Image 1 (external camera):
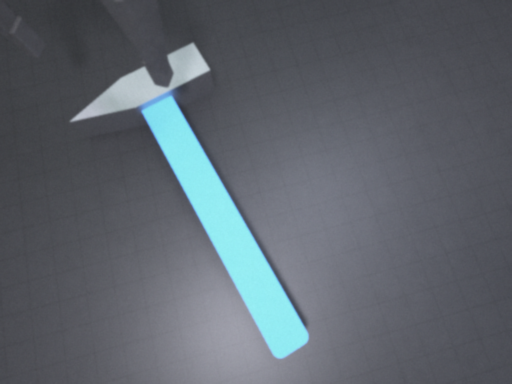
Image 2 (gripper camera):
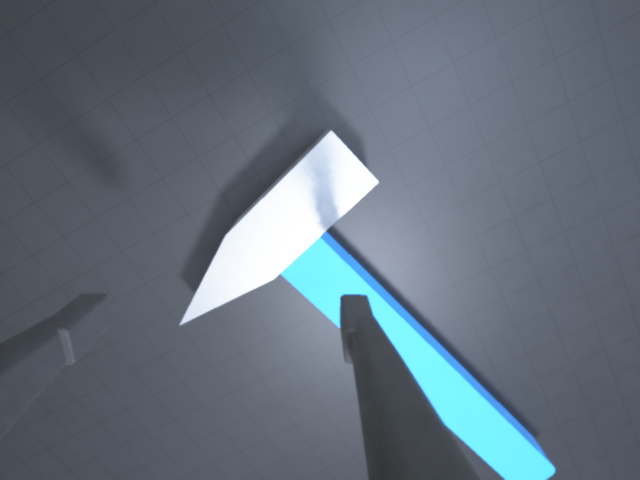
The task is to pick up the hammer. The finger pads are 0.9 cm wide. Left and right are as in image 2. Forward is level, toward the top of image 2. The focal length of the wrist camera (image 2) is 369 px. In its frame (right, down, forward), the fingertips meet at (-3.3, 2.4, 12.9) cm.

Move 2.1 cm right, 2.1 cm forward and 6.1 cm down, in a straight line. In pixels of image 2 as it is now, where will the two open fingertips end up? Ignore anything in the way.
(212, 206) and (374, 208)

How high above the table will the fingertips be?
0.7 cm

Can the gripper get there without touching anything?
Yes.

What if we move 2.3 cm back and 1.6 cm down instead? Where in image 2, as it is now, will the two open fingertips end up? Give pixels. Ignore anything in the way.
(141, 340) and (335, 340)

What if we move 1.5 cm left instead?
(68, 309) and (297, 309)
